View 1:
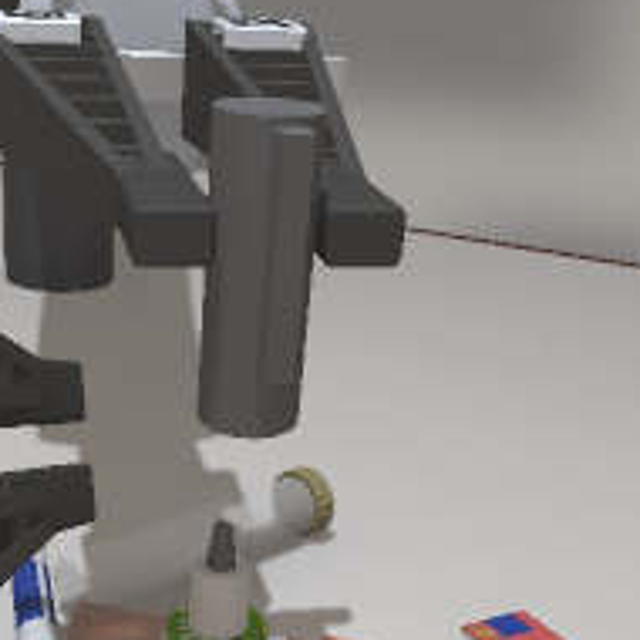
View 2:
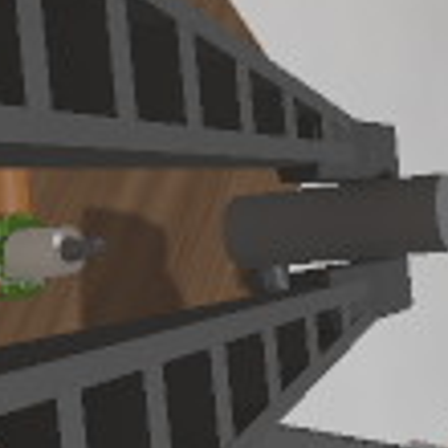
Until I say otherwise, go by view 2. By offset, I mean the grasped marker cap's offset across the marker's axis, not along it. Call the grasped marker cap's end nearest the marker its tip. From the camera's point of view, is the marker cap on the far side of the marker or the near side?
The far side
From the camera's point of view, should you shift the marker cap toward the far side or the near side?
The near side
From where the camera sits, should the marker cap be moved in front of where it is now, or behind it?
in front
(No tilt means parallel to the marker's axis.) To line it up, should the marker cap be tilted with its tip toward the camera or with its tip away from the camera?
Tilt it 3° with its tip away from the camera.
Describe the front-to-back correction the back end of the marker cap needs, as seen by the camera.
Leaning toward the camera
